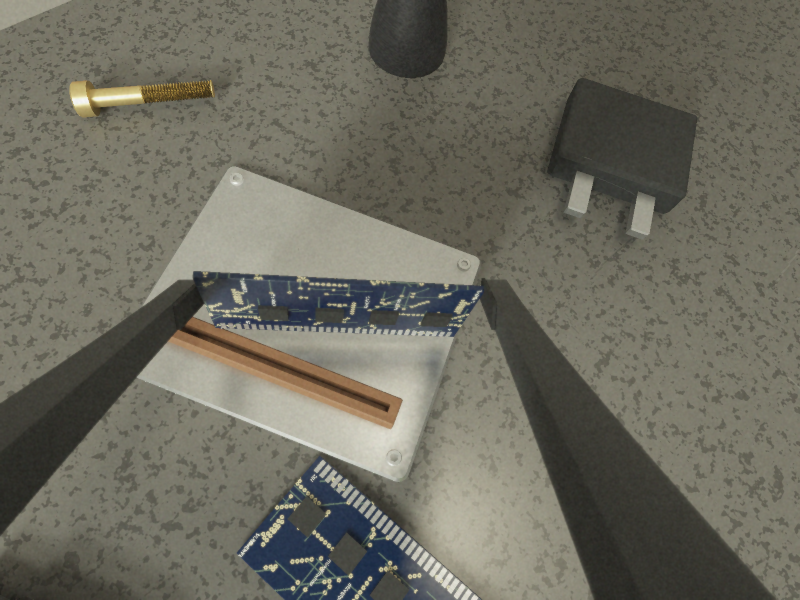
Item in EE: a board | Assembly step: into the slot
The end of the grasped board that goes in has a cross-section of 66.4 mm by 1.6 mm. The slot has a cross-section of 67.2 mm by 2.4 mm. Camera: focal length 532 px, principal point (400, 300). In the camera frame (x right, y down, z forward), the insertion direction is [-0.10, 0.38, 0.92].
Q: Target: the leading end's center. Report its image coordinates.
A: (338, 330)
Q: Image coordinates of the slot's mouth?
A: (276, 363)
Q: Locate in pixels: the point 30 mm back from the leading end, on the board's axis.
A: (343, 283)
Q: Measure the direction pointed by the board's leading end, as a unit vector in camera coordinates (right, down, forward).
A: [-0.15, 0.41, 0.90]
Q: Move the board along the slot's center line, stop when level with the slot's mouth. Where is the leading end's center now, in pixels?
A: (338, 333)
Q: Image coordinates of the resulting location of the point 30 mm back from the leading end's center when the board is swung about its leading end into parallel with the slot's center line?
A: (336, 287)
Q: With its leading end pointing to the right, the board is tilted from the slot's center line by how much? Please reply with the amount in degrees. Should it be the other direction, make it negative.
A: -3
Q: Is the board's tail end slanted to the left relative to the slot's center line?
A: no
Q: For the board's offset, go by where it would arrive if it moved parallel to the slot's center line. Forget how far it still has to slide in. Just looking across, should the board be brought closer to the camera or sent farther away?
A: closer
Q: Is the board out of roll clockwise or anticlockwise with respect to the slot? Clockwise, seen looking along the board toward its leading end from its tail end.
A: anticlockwise
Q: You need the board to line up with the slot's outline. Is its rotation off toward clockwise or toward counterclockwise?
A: It's off toward counterclockwise.
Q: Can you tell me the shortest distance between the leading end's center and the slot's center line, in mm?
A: 19.2 mm
